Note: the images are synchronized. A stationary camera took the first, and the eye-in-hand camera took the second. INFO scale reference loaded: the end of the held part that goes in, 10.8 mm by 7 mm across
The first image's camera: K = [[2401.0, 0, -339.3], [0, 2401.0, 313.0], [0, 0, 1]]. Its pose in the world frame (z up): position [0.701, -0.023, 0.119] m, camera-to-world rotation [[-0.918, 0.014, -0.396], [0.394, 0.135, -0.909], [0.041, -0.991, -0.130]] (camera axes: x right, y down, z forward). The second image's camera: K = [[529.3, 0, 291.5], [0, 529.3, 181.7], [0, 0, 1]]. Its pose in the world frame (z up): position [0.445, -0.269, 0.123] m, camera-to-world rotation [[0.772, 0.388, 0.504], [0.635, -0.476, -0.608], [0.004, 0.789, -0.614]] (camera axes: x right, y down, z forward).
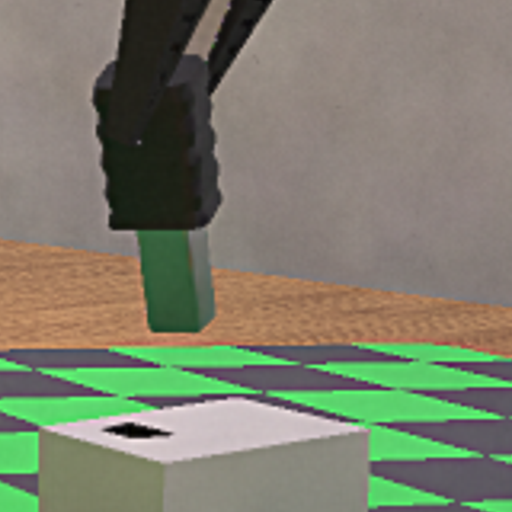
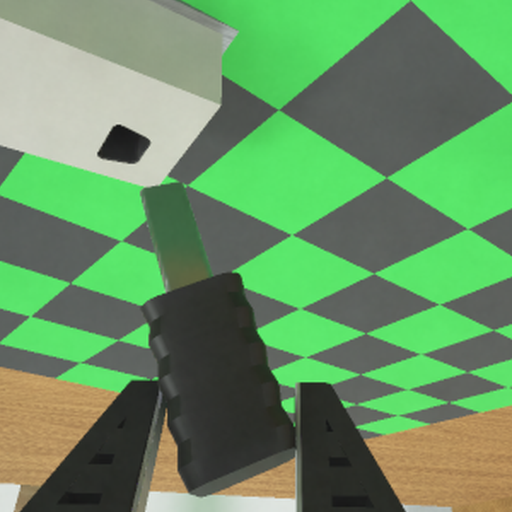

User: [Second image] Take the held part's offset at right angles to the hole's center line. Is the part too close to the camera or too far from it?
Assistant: Too close
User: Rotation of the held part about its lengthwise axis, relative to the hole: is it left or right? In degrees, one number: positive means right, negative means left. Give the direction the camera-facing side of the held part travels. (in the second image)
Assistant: -35
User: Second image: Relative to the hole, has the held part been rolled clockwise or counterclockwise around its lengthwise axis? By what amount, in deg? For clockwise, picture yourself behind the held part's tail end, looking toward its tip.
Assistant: 35° counterclockwise
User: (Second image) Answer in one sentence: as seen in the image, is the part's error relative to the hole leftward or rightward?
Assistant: Its error is rightward.
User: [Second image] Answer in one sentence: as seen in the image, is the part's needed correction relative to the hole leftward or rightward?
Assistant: Its needed correction is leftward.
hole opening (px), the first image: (134, 431)
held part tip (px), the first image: (179, 324)
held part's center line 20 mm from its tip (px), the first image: (165, 208)
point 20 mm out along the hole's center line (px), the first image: (136, 313)
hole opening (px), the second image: (124, 146)
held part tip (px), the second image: (166, 199)
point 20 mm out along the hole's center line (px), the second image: (111, 231)
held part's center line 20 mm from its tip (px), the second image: (198, 308)
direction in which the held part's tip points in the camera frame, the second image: [-0.36, -0.78, 0.51]
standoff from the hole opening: 20.7 mm
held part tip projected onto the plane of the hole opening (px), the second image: (174, 108)
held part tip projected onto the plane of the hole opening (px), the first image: (177, 451)
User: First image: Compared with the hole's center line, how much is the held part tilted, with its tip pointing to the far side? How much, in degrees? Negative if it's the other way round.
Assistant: 16
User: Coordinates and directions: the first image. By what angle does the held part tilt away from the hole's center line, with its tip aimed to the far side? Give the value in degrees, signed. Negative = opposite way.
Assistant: 16
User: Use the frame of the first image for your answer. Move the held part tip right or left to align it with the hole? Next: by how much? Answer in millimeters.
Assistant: 6.9 mm left
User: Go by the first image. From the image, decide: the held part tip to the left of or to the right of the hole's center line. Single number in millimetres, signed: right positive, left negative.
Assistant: 6.9
